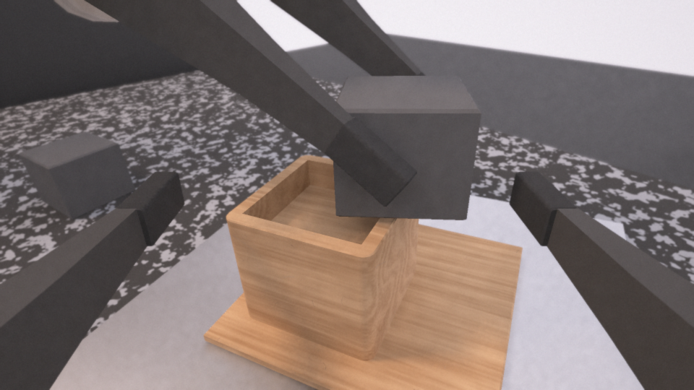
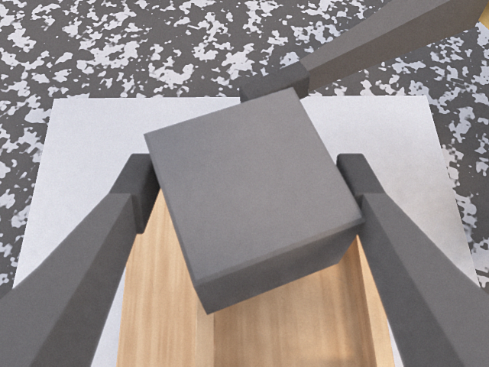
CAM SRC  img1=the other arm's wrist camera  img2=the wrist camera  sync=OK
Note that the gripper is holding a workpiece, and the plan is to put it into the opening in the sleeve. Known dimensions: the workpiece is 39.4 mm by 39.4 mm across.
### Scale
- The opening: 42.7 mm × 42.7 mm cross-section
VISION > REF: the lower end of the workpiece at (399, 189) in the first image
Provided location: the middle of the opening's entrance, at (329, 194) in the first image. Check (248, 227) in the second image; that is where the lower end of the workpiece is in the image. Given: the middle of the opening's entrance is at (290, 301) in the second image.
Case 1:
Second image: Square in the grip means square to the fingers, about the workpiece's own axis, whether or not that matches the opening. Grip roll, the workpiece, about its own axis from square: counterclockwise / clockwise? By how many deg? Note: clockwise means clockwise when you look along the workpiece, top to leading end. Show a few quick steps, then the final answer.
Across its leading end, its midline runs from (188, 249) to (305, 206)
Square in the fingers, that would run from (185, 227) to (311, 227)
So it's rolled about 21° counterclockwise
So: counterclockwise, 21°
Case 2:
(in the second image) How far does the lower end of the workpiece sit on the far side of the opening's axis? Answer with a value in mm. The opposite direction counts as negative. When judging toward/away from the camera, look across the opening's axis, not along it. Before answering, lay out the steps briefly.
The second image: leading end at (248, 227), opening at (290, 301)
The first image: leading end at (399, 189), opening at (329, 194)
Let g be the gap along the axis, d the offset away from the second image's camera, and s the offset to the right in the second image
s ≈ -16.8 mm
In the second image it looks 11.9 mm out along the axis: 0.23 g + 0.93 d + 0.28 s = 11.9
In the first image it looks 0.3 mm out along the axis: 0.86 g - 0.37 d - 0.35 s = 0.3
Solving: g = 1.1 mm, d = 17.6 mm
So: +17.6
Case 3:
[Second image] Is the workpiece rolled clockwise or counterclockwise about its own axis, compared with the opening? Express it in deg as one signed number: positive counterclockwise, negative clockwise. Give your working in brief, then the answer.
Across its leading end, its midline runs from (188, 249) to (305, 206)
Matched to the opening, that would run from (185, 229) to (311, 225)
So it's rolled about 19° counterclockwise
So: +19
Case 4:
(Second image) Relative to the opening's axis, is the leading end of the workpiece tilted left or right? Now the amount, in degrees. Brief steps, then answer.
Leading end at (248, 227)
30 mm back along its center line: (248, 182)
If it were straight, that would be at (252, 181)
The difference has a component of 3.1 px left
At about 4.22 px/mm, that's 3.1 / 4.22 = 0.7 mm
Its top leans asin(0.7 / 30) = 1° that way, so its leading end points right
So: right, 1°
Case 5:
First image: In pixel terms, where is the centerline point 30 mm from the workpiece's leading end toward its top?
(402, 104)
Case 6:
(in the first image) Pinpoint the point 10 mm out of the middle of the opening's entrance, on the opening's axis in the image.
(328, 169)
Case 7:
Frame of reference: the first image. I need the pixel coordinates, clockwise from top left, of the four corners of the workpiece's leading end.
(350, 165), (448, 166), (462, 220), (339, 216)
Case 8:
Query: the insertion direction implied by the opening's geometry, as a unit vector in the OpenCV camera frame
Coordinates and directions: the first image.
[0.04, 0.86, 0.51]
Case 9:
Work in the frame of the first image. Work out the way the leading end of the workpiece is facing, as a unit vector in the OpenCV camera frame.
[0.03, 0.87, 0.49]
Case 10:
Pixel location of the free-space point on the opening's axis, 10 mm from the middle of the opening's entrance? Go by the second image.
(295, 293)
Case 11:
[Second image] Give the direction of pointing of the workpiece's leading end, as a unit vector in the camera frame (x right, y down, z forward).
[0.00, 0.46, 0.89]
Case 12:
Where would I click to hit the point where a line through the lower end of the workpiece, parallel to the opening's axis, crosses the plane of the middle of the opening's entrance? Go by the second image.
(248, 228)
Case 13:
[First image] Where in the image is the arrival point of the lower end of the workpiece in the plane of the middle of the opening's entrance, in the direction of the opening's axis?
(399, 191)
